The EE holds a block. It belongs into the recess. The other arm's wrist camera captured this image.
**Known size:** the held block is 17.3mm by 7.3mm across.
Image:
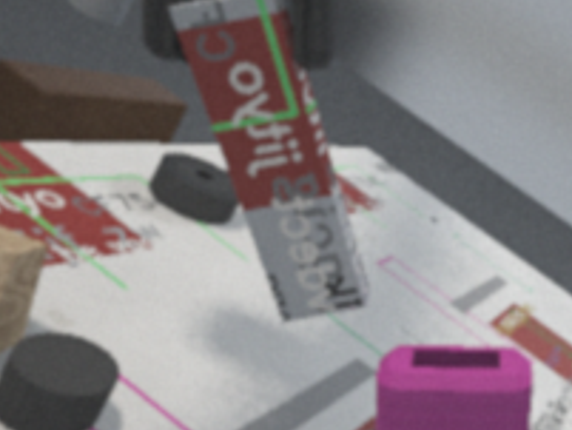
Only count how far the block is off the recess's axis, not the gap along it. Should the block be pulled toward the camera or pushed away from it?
pulled

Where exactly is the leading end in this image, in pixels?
(327, 306)

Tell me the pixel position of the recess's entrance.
(456, 358)

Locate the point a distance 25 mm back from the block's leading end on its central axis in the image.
(291, 196)

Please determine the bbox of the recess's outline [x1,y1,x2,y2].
[410, 348, 501, 369]

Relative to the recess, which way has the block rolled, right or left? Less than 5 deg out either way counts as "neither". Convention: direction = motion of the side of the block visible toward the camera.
neither

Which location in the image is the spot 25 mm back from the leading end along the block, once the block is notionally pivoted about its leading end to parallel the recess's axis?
(324, 190)

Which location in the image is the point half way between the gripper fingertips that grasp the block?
(240, 62)

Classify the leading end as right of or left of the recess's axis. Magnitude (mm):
26 mm left

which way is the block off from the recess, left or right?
left

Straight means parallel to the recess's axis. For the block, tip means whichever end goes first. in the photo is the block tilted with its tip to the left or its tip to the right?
right

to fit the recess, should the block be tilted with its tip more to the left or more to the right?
left

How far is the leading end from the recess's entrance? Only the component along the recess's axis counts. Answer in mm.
7 mm

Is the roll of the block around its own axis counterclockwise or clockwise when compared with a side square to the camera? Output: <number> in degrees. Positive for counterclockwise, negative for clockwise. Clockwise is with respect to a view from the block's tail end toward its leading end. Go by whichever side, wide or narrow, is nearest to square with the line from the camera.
-18
